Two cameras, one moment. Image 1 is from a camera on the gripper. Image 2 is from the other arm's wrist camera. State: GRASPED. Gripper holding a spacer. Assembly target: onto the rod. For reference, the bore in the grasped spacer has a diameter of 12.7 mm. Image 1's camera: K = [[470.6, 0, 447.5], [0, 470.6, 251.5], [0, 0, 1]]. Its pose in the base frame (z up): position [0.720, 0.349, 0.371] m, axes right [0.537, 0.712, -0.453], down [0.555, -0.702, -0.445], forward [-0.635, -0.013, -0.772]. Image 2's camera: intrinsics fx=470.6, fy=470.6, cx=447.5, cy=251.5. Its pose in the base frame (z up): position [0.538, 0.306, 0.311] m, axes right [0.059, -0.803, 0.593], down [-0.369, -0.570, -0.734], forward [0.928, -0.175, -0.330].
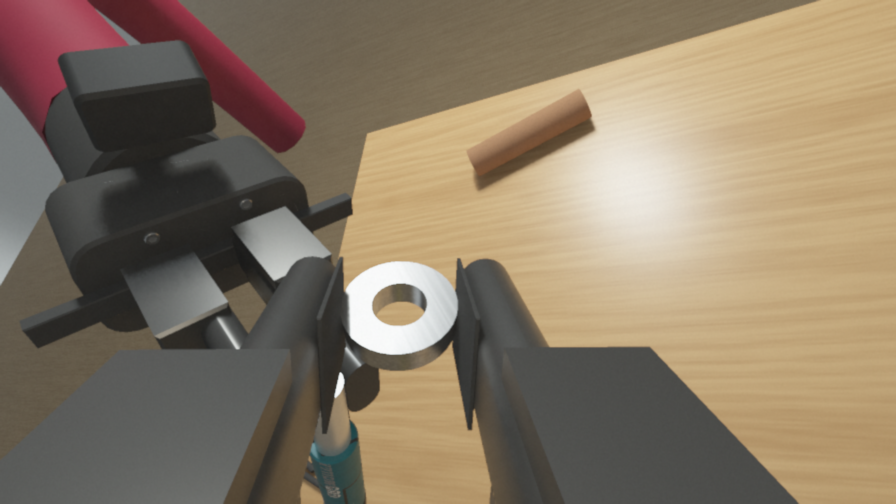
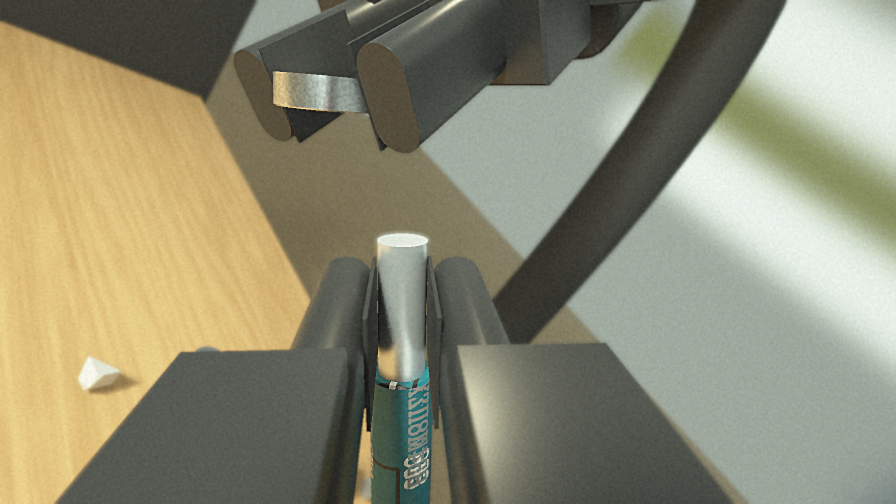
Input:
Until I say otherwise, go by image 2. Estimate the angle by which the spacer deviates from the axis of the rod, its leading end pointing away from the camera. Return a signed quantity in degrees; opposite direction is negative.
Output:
2

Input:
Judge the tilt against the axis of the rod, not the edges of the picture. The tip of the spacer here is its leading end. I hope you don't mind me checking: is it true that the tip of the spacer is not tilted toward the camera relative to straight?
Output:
Yes

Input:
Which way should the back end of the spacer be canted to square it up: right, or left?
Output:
It should be canted left.

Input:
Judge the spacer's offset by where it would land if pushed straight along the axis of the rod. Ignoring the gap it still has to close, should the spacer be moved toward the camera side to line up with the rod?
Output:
Yes

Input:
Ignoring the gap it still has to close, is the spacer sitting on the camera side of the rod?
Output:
No

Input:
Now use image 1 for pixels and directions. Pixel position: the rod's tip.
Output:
[321, 383]

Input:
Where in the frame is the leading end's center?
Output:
[400, 322]

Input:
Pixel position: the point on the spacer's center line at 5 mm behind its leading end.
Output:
[399, 309]

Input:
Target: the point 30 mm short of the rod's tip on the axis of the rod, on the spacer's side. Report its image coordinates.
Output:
[307, 316]

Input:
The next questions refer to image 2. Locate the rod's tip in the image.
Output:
[402, 239]

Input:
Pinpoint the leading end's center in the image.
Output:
[332, 109]

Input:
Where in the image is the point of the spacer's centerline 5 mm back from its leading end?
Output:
[333, 86]

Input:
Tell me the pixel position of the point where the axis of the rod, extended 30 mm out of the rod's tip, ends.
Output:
[403, 103]

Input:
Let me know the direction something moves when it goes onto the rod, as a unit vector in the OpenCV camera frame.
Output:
[-0.03, 0.96, 0.29]

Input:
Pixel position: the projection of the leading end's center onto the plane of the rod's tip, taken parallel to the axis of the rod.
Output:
[336, 225]

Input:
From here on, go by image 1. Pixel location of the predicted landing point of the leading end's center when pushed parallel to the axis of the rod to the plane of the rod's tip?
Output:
[399, 384]

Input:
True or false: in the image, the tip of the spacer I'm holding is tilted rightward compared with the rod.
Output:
True
